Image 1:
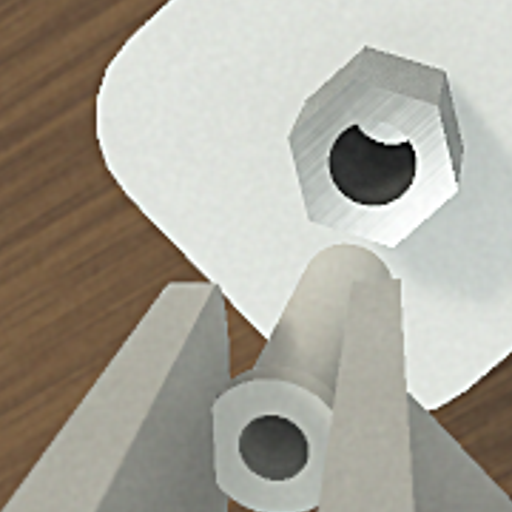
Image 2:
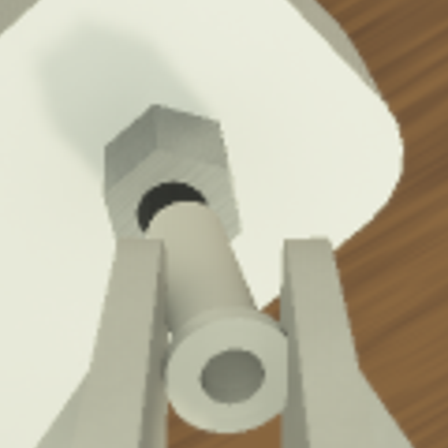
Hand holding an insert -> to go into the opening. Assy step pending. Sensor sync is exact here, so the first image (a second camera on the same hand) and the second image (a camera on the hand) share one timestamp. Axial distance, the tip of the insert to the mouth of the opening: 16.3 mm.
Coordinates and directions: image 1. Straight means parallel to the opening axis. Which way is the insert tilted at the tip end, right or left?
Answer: Right
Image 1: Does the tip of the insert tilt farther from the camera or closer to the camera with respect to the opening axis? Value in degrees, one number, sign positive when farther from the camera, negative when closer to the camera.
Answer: -5
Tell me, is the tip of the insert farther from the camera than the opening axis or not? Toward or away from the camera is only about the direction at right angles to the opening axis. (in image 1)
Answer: yes
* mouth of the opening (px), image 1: (372, 163)
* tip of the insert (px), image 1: (348, 286)
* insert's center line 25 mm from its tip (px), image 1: (279, 435)
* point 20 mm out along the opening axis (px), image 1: (350, 234)
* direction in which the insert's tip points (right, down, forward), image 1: [0.16, -0.25, 0.95]
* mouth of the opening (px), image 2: (173, 214)
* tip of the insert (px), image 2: (185, 237)
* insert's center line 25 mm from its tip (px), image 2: (228, 366)
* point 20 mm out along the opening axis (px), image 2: (180, 308)
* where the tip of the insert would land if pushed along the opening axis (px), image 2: (178, 167)
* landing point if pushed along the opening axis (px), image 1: (366, 224)
